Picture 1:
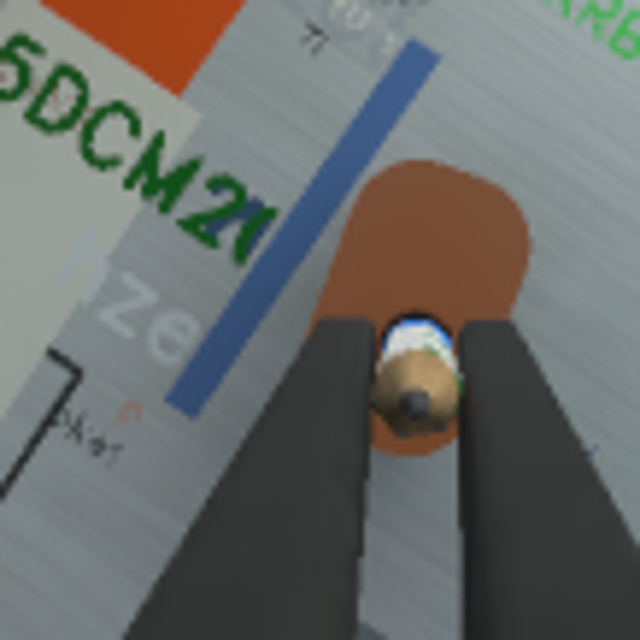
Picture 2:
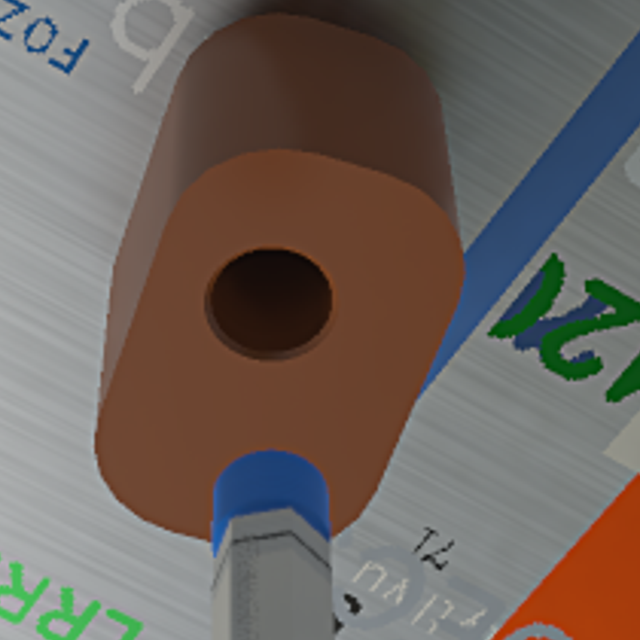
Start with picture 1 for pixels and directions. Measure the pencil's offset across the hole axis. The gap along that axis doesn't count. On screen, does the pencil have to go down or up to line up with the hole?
Down
